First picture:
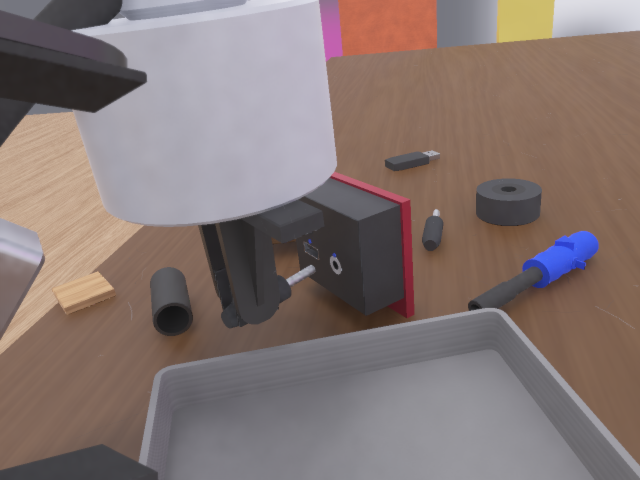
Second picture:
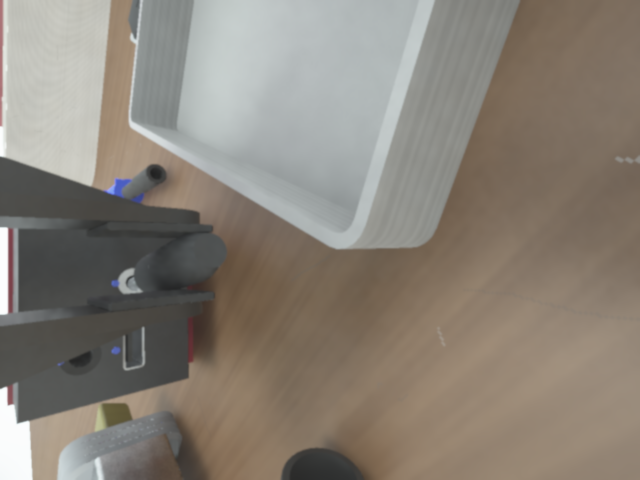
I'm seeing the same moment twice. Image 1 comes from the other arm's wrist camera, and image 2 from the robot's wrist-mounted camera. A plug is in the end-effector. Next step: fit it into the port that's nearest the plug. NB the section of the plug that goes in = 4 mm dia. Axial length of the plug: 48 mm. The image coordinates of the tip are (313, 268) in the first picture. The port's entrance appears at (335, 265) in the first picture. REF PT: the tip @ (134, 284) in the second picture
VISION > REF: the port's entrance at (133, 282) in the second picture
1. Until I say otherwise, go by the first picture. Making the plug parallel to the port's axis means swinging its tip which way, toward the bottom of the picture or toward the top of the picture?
Down
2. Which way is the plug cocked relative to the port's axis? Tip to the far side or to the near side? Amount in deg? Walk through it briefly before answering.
Tip at (313, 268)
30 mm back along its center line: (261, 299)
If it were straight, that would be at (253, 292)
The difference has a component of 3.4 px to the near side
At about 0.8 px/mm, that's 3.4 / 0.8 = 4.2 mm
Its tail end leans asin(4.2 / 30) = 8° that way, so its tip points to the far side
Answer: Far side, 8°
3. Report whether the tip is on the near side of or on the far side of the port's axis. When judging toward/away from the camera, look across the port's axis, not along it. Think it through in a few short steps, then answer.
The first picture: tip at (313, 268), port at (335, 265)
The second picture: tip at (134, 284), port at (133, 282)
Let g be the gap along the axis, d the offset away from the first picture's camera, and s the offset downward in the first picture
s ≈ -2.4 mm
In the first picture it looks 9.8 mm out along the axis: 0.88 g + 0.47 d = 9.8
In the second picture it looks 0.7 mm across the axis (down is positive): 0.7 d - 0.72 s = 0.7
Solving: g = 11.9 mm, d = -1.5 mm
Answer: Near side
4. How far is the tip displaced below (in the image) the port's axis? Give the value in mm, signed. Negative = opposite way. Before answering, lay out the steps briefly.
Tip at (313, 268), port at (335, 265)
Gap along the axis ≈ 11.9 mm
Pushed straight in, it lands at (335, 259)
Its miss has a component of 5.3 px toward the top of the picture
Scale that way ≈ 2.19 px/mm
Offset = 5.3 / 2.19 = 2.4 mm
Answer: -2.4
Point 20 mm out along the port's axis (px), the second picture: (153, 285)
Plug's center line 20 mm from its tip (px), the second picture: (159, 273)
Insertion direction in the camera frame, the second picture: [-0.68, 0.04, 0.73]
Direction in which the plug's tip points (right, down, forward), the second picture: [-0.69, 0.23, 0.69]
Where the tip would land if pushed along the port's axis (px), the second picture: (123, 282)
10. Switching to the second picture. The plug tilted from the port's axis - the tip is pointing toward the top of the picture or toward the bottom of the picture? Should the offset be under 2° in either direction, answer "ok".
Down
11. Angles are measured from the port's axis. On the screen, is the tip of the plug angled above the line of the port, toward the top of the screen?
No
